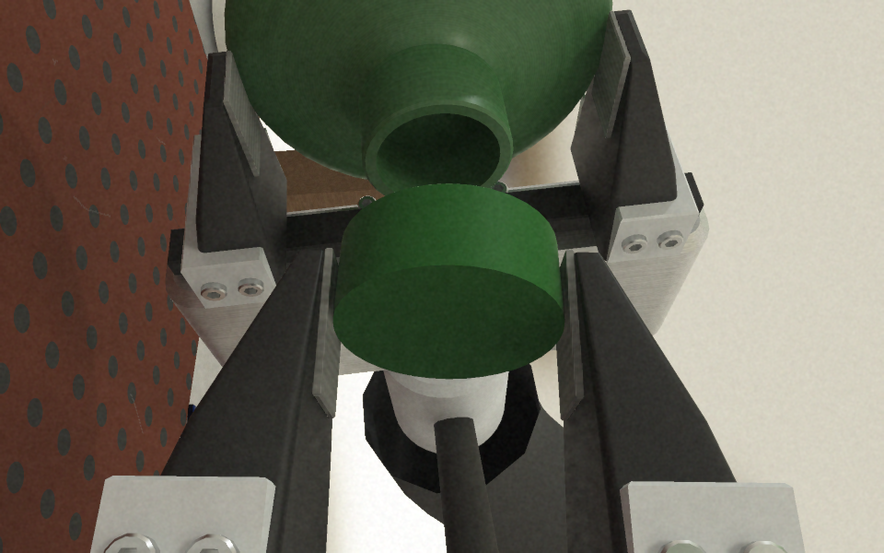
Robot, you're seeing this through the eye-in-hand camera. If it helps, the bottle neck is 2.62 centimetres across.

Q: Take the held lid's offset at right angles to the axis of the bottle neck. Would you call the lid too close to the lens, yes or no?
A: Yes

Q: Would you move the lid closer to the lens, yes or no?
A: No

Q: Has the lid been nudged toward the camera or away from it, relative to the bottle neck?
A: Toward it

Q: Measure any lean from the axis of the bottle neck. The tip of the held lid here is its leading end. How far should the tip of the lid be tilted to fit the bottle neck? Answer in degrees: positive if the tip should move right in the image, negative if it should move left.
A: -7°
